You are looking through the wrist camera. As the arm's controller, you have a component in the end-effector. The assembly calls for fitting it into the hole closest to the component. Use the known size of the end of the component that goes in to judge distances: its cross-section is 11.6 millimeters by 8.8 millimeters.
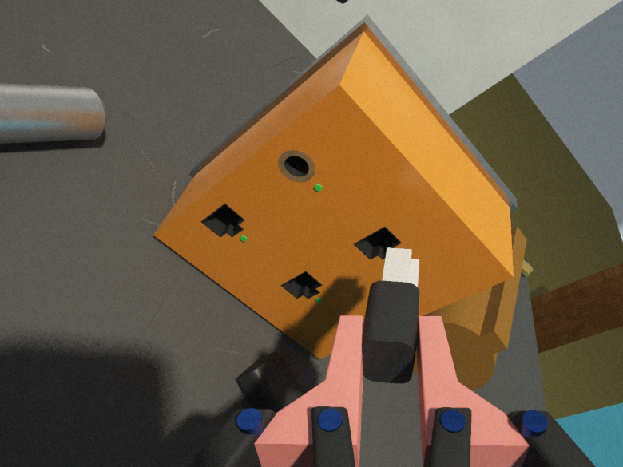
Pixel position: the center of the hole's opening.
(377, 243)
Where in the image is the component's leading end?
(398, 264)
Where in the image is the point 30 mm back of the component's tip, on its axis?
(389, 348)
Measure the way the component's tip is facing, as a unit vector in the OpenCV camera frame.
[0.11, -0.62, 0.78]
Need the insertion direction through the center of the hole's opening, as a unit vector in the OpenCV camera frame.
[0.15, -0.68, 0.72]
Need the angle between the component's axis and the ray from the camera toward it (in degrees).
40.1 degrees
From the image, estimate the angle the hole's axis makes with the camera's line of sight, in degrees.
43.3 degrees
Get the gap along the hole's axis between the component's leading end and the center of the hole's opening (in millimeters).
14 mm
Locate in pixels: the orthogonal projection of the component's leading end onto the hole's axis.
(369, 277)
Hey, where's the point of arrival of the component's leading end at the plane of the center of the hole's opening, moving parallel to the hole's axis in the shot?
(404, 230)
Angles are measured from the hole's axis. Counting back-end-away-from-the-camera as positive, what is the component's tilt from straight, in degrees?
-5.1 degrees
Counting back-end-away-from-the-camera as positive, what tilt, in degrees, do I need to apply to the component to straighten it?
5.1 degrees
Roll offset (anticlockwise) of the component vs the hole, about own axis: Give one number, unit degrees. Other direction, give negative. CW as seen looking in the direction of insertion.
+49.7
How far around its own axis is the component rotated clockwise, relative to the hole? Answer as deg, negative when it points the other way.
-49.7
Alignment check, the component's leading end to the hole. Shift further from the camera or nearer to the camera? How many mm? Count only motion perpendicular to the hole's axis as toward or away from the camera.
Further, 7 mm
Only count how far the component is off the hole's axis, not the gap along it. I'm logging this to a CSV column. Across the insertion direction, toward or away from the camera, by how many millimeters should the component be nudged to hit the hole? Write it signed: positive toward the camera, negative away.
-7
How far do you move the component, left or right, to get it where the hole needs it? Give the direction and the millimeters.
7 mm left
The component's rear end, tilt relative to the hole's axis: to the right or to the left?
Right
